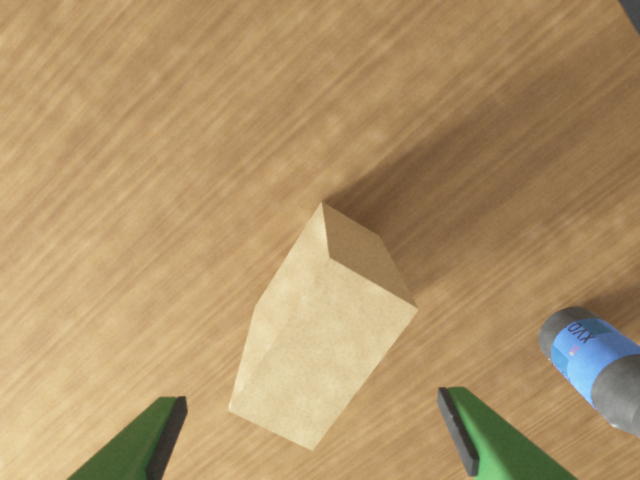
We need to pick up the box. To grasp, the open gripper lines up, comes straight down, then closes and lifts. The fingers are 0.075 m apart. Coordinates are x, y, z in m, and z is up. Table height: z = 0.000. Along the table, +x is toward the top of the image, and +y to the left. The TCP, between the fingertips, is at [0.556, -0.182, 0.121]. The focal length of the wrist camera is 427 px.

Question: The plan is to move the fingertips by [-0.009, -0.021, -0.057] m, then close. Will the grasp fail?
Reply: Yes

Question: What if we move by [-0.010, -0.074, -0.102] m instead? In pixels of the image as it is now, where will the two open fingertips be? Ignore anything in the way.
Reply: [379, 290] and [517, 285]

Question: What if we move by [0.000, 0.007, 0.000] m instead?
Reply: [165, 403] and [415, 395]

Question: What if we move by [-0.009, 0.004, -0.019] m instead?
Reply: [191, 389] and [406, 382]

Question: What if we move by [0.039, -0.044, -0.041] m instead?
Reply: [330, 236] and [533, 231]

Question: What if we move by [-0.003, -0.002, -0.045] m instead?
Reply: [224, 334] and [410, 329]

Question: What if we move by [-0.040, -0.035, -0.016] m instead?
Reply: [305, 464] and [509, 456]

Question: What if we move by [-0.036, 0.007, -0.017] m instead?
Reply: [191, 455] and [397, 448]
